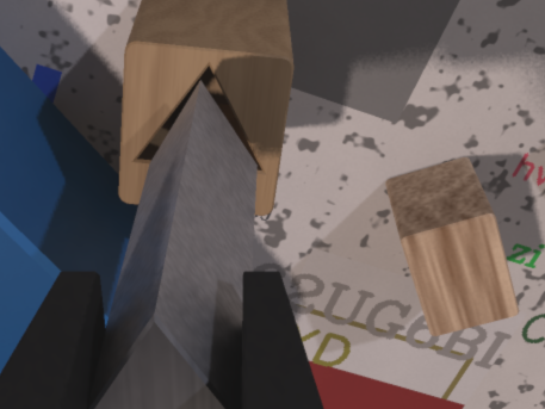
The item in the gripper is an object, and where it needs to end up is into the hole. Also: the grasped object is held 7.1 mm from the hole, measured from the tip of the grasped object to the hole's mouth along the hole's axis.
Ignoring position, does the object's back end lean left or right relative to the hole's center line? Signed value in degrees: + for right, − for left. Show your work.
Tip at [202, 136]
50 mm back along its center line: [171, 317]
If it were straight, that would be at [184, 314]
The difference has a component of 11.8 px left
At about 7.47 px/mm, that's 11.8 / 7.47 = 1.6 mm
Its back end leans asin(1.6 / 50) = 2° that way, so its tip points right
Final answer: -2
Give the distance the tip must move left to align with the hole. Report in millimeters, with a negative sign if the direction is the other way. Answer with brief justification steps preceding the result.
Tip at [202, 136], hole at [202, 134]
Gap along the axis ≈ 7.1 mm
Pushed straight in, it lands at [204, 118]
Its miss has a component of 0.2 px right
Scale that way ≈ 5.16 px/mm
Offset = 0.2 / 5.16 = 0.0 mm
Final answer: 0.0
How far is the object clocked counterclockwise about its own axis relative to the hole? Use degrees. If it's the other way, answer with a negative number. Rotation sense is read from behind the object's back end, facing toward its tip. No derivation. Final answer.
6
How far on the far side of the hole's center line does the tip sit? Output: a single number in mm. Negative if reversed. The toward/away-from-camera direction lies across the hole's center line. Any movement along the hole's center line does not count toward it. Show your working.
Tip at [202, 136], hole at [202, 134]
Gap along the axis ≈ 7.1 mm
Pushed straight in, it lands at [204, 118]
Its miss has a component of 15.9 px toward the camera
Scale that way ≈ 4.54 px/mm
Offset = 15.9 / 4.54 = 3.5 mm
Final answer: -3.5
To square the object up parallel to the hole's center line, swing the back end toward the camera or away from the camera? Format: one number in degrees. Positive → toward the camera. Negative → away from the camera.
1
